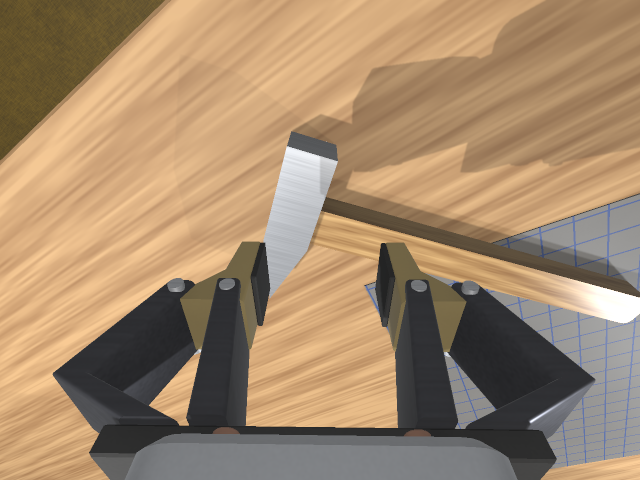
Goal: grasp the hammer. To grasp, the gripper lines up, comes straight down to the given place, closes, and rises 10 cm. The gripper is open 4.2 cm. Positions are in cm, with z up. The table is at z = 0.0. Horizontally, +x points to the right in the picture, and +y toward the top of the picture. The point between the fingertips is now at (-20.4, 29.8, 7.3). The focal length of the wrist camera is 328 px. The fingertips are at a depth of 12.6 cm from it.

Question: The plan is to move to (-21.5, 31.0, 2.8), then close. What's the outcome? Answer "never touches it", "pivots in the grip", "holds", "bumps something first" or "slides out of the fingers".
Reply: never touches it

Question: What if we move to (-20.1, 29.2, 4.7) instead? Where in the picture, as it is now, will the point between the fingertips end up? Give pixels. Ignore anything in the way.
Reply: (329, 241)

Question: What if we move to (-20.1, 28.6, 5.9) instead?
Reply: (330, 268)

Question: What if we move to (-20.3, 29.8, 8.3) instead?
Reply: (325, 284)
